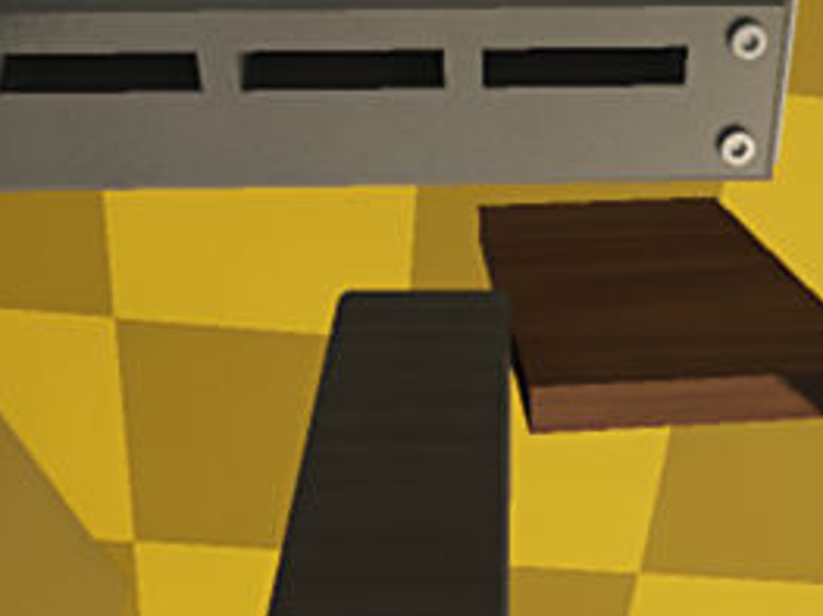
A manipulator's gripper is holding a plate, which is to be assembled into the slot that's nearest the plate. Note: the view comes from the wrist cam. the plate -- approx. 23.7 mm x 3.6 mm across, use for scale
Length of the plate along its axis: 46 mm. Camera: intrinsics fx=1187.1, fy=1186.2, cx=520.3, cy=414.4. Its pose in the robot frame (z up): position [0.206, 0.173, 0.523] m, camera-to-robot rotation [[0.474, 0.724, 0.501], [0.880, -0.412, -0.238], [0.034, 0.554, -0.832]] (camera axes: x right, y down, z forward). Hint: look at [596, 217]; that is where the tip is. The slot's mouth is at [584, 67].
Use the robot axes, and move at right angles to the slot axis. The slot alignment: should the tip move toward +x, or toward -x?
-x
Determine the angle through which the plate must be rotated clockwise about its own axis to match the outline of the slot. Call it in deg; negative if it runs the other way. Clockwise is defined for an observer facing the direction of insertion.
0
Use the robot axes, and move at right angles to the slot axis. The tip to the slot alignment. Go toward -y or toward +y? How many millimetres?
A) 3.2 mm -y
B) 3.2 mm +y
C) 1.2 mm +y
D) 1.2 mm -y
B
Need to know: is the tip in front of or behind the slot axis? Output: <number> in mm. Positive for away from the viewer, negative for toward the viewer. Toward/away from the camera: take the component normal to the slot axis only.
3.5
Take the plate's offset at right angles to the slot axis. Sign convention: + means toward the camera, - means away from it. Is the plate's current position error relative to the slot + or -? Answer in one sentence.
The error is -.
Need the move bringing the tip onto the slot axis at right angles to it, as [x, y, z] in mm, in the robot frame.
[-2.8, 3.2, 0.0]
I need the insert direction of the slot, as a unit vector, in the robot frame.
[0.00, 0.00, -1.00]
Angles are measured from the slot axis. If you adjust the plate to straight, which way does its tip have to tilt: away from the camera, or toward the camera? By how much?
Toward the camera, 8 degrees
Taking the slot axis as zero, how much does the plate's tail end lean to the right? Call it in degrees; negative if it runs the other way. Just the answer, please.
6
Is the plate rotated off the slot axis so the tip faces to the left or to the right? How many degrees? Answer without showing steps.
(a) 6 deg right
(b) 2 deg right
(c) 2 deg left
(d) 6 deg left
d
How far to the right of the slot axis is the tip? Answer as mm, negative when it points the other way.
-2.4
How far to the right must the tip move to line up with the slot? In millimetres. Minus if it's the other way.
2.4
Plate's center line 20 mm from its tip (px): [635, 279]
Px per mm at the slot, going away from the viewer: 8.0
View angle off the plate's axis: 18 deg
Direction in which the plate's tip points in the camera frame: [-0.10, -0.41, 0.91]
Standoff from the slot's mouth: 35.3 mm
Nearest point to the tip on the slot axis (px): [613, 179]
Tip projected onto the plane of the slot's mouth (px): [572, 99]
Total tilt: 10 deg
